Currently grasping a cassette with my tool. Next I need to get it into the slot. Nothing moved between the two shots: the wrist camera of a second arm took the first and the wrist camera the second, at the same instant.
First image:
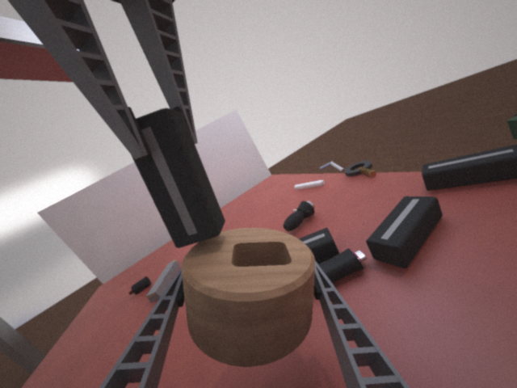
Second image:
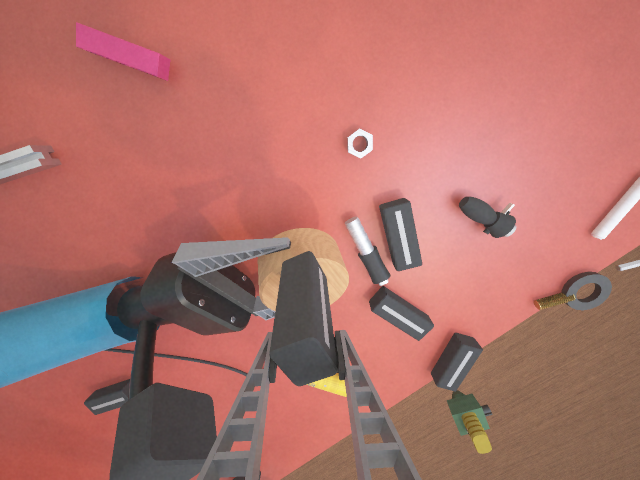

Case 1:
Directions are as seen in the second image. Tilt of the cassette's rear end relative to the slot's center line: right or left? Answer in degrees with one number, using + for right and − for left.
-7
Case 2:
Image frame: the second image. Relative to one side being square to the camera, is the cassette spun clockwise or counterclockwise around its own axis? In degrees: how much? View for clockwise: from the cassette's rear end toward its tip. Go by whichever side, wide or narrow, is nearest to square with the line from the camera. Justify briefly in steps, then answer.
Across its tip, its midline runs from (291, 276) to (318, 265)
Square to the camera, that would run from (289, 271) to (320, 270)
So it's rolled about 26° counterclockwise
Answer: Counterclockwise, 26°
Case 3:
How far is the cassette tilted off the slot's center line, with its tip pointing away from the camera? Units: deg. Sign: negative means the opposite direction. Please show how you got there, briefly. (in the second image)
If it were straight, the cassette would be seen about 51° from end-on
It's seen about 35° from end-on
Its rear end leans 51 - 35 = 16° towards the camera, so its tip points away from the camera
Answer: 16
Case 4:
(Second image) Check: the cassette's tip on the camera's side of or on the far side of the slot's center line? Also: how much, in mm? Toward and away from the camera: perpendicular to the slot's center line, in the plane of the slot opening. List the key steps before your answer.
The second image: tip at (304, 270), slot at (306, 296)
The first image: tip at (202, 234), slot at (260, 252)
Let g be the gap along the axis, d the offset away from the second image's camera, and s the offset to the right in the second image
s ≈ 2.1 mm
In the second image it looks -14.3 mm out along the axis: 0.84 g + 0.55 d = -14.3
In the first image it looks -30.5 mm across the axis (right is positive): 0.95 d + 0.3 s = -30.5
Solving: g = 4.4 mm, d = -32.8 mm
Answer: Camera's side, 32.8 mm
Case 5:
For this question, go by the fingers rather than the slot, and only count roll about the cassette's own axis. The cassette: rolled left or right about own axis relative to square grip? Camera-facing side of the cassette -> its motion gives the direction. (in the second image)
Left
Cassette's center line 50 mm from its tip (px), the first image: (161, 140)
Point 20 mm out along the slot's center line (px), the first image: (260, 212)
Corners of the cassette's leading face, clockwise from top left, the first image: (188, 232), (225, 221), (219, 235), (176, 249)
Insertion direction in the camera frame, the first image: [0.01, 0.98, 0.22]
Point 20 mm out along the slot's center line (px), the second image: (312, 322)
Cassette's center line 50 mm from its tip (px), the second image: (304, 342)
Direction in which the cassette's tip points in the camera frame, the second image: [-0.05, -0.48, 0.88]
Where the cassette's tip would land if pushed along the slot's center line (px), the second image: (303, 265)
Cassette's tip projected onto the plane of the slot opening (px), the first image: (203, 241)
